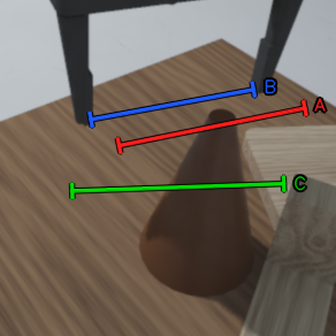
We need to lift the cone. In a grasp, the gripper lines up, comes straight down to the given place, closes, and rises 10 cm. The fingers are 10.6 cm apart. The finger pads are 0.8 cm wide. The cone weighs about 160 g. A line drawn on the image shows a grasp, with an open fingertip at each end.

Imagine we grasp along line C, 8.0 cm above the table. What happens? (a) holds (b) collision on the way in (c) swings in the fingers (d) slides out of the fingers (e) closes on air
e
